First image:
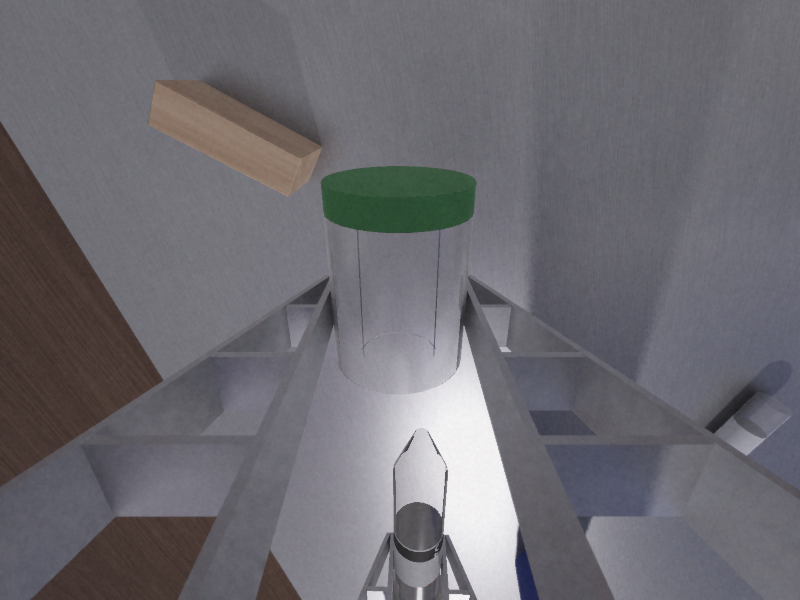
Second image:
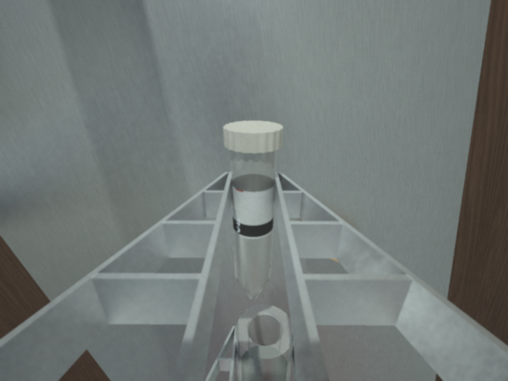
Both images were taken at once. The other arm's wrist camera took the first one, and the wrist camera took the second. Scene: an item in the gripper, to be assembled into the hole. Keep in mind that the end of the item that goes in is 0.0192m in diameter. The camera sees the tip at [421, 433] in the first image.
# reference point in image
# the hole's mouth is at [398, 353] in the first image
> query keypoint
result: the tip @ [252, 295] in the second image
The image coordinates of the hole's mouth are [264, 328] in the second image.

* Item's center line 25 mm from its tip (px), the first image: [420, 485]
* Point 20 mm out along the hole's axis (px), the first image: [398, 404]
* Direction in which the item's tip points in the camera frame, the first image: [0.00, -0.89, -0.45]
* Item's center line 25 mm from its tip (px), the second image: [253, 261]
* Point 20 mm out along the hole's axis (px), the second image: [265, 305]
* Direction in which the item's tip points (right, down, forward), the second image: [0.00, 0.90, 0.44]
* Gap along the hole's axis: 30.1 mm
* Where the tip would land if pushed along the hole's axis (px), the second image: [252, 331]
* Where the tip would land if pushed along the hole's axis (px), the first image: [424, 358]

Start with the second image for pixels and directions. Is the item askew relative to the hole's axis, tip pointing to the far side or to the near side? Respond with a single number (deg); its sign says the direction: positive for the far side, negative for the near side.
+1

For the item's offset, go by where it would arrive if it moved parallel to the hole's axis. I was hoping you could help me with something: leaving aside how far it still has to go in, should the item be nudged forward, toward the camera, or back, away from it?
back

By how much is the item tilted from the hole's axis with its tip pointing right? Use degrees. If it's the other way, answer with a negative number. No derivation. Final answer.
0

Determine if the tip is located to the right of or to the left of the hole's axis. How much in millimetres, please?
7.5 mm left

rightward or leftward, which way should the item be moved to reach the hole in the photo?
rightward
